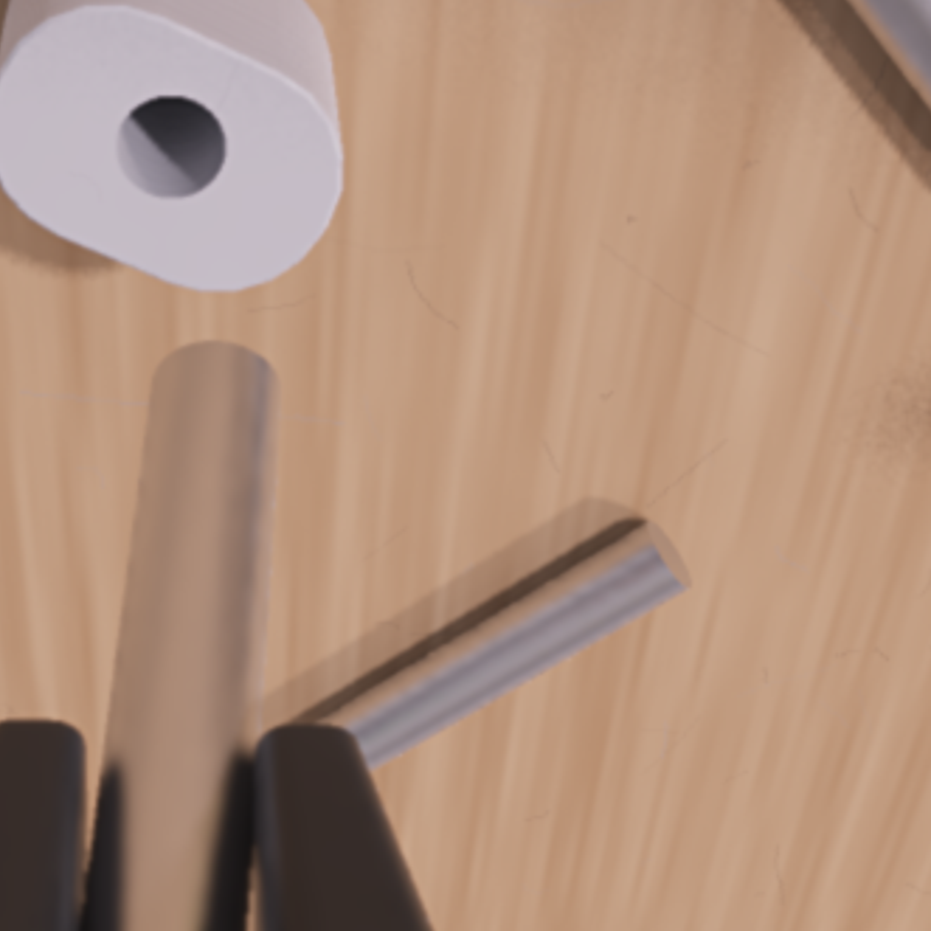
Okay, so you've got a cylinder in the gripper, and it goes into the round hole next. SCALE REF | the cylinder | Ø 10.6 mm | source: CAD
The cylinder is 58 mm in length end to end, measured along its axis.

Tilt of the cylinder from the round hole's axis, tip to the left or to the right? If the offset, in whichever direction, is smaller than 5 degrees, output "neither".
neither
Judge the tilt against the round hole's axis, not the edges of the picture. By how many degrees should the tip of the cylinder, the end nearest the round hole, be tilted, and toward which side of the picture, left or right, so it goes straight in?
4° to the left
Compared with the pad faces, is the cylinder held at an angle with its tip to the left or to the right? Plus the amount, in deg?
right, 4 degrees
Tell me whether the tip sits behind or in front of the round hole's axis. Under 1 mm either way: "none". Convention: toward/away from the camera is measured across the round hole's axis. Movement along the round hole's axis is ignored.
in front
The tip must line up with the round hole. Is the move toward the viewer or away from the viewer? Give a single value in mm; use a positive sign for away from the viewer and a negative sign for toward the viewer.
1.4
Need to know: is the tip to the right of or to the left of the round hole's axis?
right
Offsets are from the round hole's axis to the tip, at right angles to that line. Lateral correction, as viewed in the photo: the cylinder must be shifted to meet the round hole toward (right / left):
Left
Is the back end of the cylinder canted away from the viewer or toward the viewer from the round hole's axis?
away
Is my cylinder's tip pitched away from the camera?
No.
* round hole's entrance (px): (171, 148)
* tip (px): (216, 391)
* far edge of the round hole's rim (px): (170, 198)
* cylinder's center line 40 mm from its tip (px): (176, 796)
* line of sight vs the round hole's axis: 26 degrees
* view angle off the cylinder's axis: 42 degrees
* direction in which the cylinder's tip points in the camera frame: [0.08, -0.77, 0.63]
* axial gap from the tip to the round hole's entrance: 45.7 mm
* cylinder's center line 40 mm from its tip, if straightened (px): (218, 741)
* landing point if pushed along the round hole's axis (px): (214, 135)
